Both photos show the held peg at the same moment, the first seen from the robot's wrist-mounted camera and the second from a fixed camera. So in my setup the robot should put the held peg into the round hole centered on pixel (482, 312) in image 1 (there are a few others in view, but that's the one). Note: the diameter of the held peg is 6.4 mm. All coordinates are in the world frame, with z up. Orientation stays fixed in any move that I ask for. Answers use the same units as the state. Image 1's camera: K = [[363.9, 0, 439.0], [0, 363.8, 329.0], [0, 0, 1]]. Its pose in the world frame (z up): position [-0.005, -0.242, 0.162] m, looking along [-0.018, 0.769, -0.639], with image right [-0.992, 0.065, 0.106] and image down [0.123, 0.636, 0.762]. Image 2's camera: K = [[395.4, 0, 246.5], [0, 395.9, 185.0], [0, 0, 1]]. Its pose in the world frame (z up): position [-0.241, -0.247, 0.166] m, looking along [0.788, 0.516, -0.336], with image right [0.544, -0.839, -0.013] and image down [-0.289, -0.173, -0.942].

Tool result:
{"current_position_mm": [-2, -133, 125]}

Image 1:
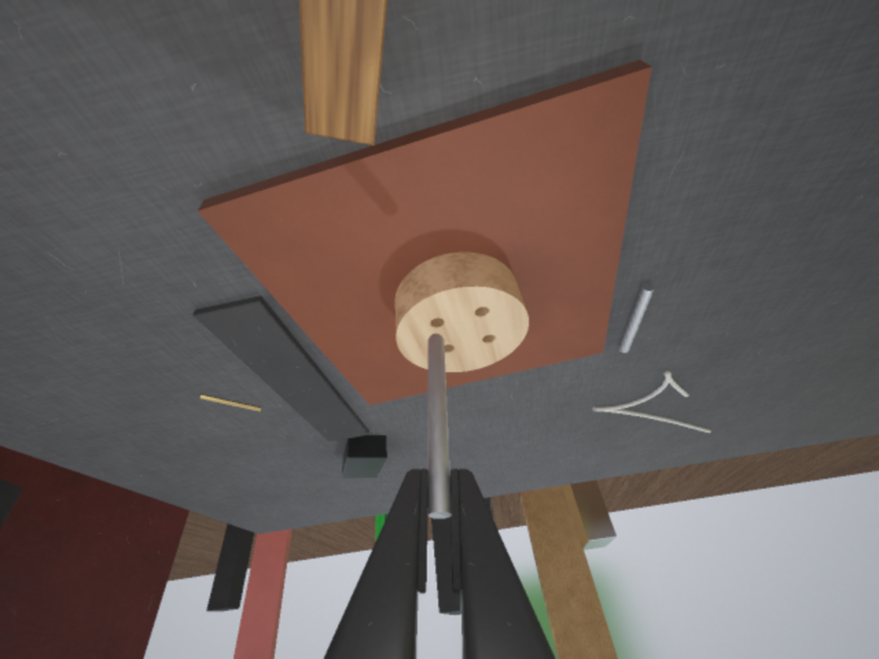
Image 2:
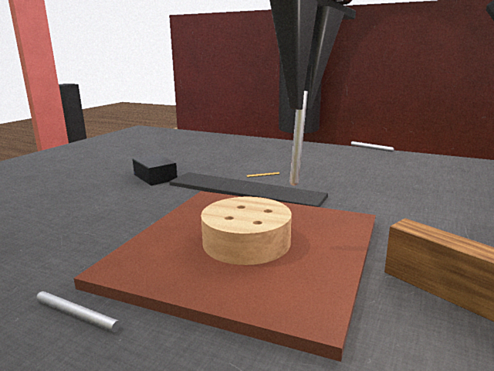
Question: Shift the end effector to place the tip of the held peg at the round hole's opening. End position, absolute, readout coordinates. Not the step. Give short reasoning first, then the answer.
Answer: Now at [-2, -133, 125]
Move by [-23, 16, -23]
x: -2 - 23 = -25
y: -133 + 16 = -117
z: 125 - 23 = 102
Final answer: [-25, -117, 102]
